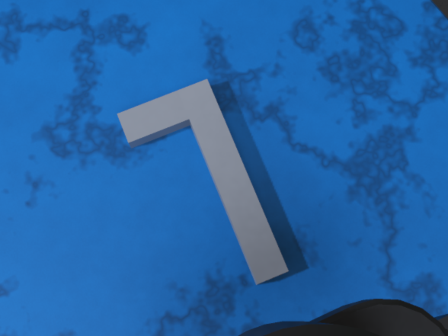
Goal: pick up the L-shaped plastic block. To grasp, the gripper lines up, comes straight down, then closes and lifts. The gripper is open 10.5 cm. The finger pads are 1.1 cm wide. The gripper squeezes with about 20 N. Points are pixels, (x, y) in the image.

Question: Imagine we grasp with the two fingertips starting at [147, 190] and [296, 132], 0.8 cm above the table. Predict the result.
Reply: It's held firmly, and lifts cleanly.
